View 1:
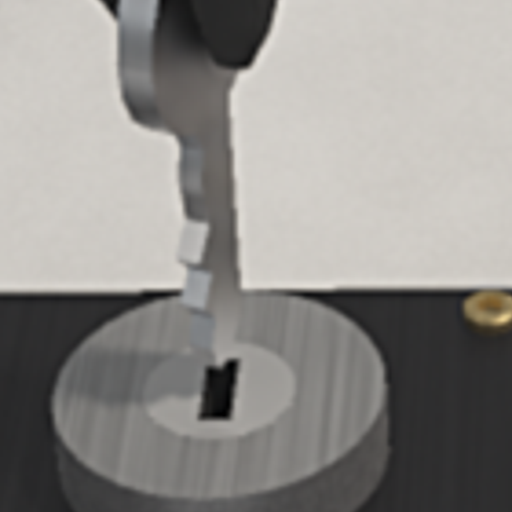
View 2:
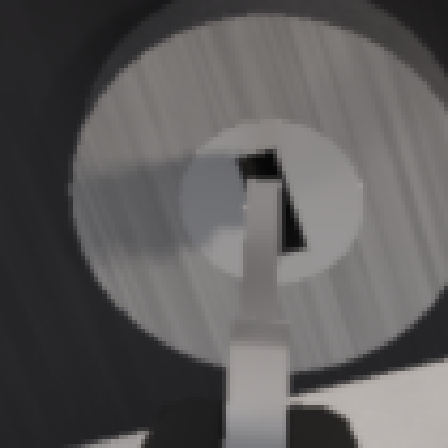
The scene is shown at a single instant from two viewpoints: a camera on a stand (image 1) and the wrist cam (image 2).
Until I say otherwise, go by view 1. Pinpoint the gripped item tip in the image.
(213, 357)
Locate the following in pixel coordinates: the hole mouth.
(219, 389)
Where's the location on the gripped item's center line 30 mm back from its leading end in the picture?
(196, 89)
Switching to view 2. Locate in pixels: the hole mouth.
(272, 203)
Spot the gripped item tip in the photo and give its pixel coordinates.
(261, 211)
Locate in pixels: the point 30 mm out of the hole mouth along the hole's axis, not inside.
(259, 412)
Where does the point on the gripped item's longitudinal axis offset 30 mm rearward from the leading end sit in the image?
(252, 425)
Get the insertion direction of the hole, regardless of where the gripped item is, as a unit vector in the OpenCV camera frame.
[-0.02, -0.57, 0.82]
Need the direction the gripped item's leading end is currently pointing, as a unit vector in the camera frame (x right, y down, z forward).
[-0.03, -0.57, 0.82]
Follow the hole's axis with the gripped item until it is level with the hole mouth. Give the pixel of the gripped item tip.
(263, 193)
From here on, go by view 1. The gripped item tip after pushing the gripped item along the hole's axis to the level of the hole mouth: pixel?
(215, 383)
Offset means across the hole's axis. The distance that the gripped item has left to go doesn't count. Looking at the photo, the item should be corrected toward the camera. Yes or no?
Yes
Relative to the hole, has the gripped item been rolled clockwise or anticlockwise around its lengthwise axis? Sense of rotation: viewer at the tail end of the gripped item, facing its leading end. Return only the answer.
Clockwise
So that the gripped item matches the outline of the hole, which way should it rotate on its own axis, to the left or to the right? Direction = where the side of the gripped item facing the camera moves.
Right
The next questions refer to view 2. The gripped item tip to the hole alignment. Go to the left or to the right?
Right
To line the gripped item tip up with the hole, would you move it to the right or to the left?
Right
